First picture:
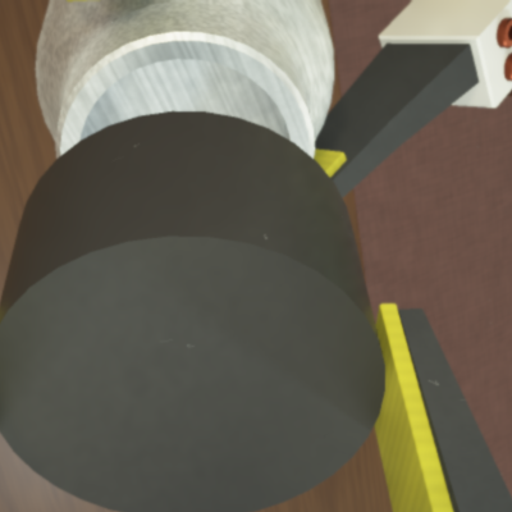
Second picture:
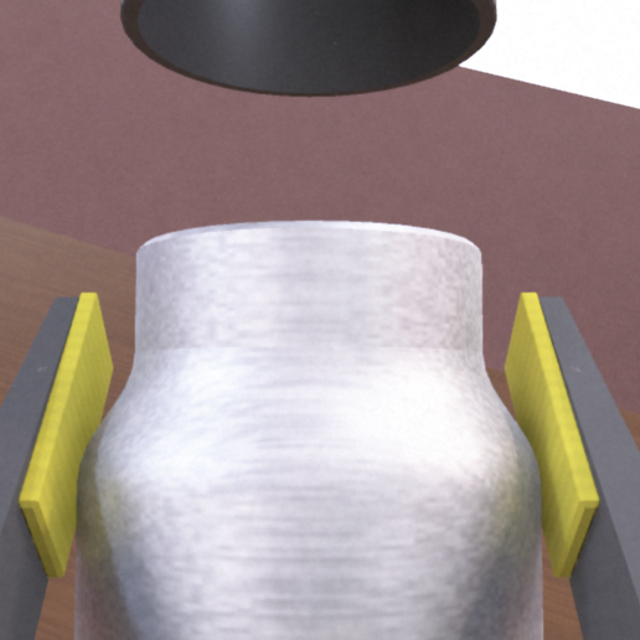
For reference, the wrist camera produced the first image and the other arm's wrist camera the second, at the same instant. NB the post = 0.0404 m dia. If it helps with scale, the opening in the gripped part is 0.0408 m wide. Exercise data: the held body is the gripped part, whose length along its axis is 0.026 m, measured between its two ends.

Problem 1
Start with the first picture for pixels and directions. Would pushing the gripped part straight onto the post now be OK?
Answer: Yes. It's lined up and straight, so guide it straight on.
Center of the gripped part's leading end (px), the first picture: [185, 262]
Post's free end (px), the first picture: [185, 160]
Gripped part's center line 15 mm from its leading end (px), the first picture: [185, 337]
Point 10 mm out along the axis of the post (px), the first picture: [185, 195]
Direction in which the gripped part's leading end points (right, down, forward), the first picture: [0.01, -0.67, 0.74]
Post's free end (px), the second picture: [308, 252]
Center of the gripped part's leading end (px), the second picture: [308, 35]
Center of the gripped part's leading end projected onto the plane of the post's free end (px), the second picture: [309, 252]
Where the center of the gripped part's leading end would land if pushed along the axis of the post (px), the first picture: [185, 160]
